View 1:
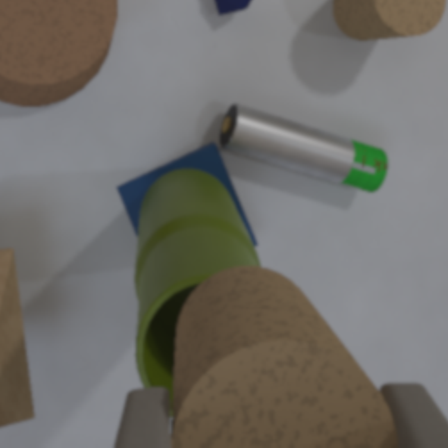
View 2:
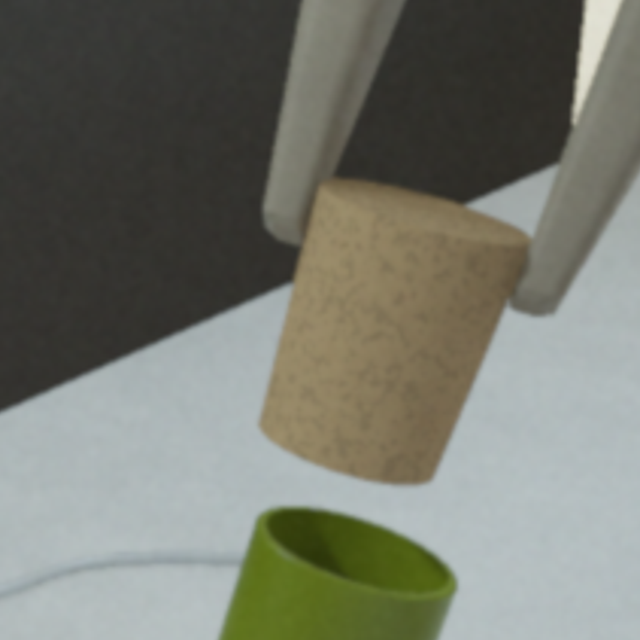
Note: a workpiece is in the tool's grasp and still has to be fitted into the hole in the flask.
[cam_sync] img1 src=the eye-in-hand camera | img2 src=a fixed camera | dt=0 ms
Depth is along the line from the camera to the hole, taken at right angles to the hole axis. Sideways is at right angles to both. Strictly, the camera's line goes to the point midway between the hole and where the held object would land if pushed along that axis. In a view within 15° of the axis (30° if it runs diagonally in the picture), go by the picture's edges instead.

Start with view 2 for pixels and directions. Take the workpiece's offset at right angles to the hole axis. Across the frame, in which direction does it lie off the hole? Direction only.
left

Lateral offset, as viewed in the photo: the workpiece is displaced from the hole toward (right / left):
Left

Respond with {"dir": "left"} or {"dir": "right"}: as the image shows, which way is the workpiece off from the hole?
{"dir": "left"}

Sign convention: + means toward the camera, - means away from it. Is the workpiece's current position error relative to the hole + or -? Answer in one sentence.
The error is +.

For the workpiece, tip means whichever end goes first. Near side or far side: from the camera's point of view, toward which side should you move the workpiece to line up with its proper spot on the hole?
Far side

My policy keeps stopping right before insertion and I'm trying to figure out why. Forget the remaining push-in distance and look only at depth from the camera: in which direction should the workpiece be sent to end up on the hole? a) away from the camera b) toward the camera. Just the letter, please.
a
